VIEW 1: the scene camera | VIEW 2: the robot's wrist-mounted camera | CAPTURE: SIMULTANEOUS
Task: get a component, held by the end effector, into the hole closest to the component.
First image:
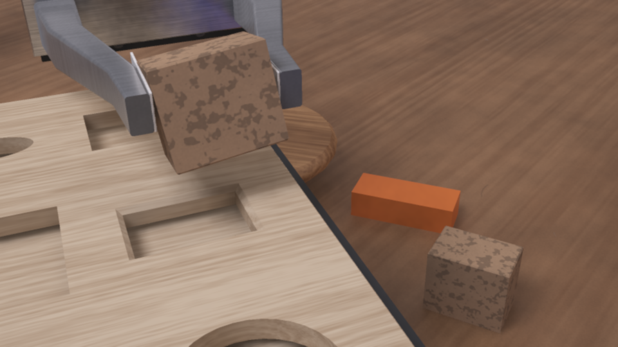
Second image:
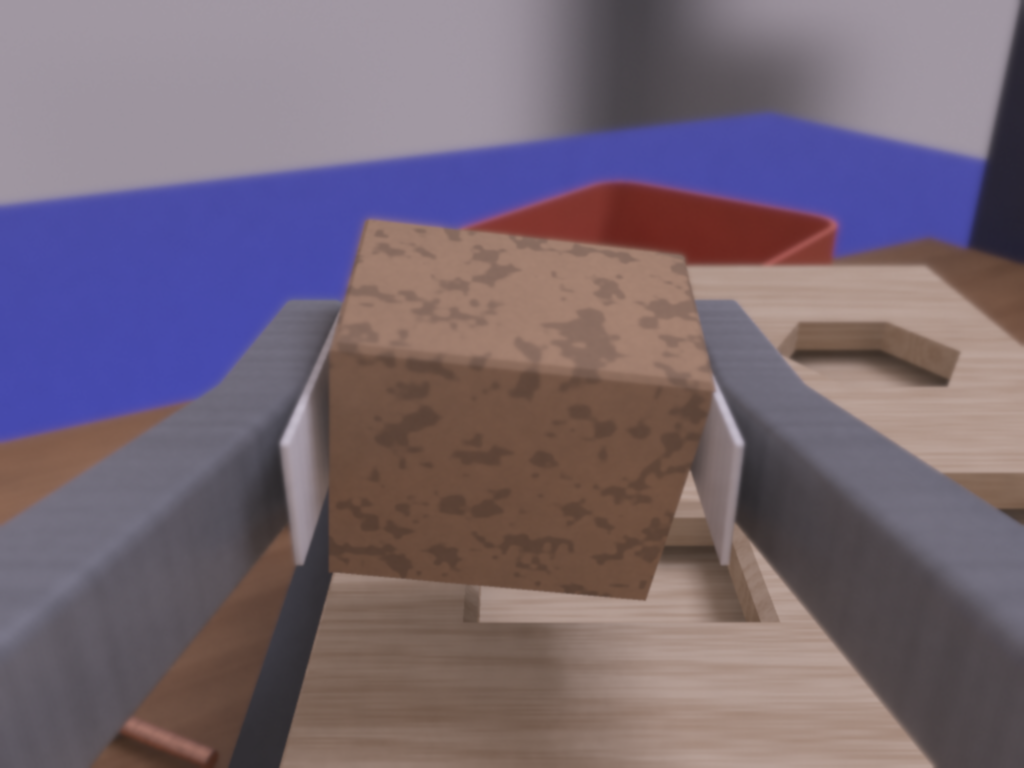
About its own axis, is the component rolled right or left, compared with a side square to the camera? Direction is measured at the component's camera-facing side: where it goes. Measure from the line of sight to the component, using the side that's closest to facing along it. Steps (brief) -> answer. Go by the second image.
Across its leading end, its midline runs from [349, 499] to [631, 526]
Square to the camera, that would run from [351, 490] to [631, 535]
So it's rolled about 5° right
Answer: Right
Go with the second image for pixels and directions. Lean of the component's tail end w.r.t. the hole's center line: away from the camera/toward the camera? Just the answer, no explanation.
Toward
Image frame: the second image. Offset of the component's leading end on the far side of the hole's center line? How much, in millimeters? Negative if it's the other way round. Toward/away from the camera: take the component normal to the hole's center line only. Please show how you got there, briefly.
The second image: leading end at [491, 512], hole at [611, 556]
The first image: leading end at [225, 148], hole at [188, 218]
Let g be the gap along the axis, d the offset away from the second image's camera, and s the offset to the right in the second image
s ≈ -15.7 mm
In the second image it looks 4.2 mm out along the axis: 0.81 g + 0.58 d + 0.04 s = 4.2
In the first image it looks 20.5 mm out along the axis: 0.83 g - 0.56 d - 0.06 s = 20.5
Solving: g = 15.0 mm, d = -12.7 mm
Answer: -12.7
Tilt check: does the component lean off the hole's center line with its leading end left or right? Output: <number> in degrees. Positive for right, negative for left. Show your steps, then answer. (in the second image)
Leading end at [491, 512]
30 mm back along its center line: [523, 312]
If it were straight, that would be at [489, 279]
The difference has a component of 38.5 px right
At about 9.49 px/mm, that's 38.5 / 9.49 = 4.1 mm
Its tail end leans asin(4.1 / 30) = 8° that way, so its leading end points left
Answer: -8
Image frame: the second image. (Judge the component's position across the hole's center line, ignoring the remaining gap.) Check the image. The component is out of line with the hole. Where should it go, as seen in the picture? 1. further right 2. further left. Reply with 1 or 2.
1
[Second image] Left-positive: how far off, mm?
15.7 mm
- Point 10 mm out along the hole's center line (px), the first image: [184, 191]
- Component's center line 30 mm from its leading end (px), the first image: [200, 56]
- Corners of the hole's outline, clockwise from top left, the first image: [121, 210], [234, 186], [257, 226], [134, 255]
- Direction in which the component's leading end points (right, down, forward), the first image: [0.21, 0.91, 0.35]
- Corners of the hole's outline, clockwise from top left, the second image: [482, 507], [724, 507], [763, 613], [477, 613]
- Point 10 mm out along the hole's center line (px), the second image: [614, 495]
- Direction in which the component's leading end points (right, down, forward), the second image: [-0.12, 0.77, 0.63]
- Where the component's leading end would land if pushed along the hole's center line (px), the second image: [492, 611]
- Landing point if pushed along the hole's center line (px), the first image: [229, 188]
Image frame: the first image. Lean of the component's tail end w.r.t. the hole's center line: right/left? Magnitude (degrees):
Left, 10°
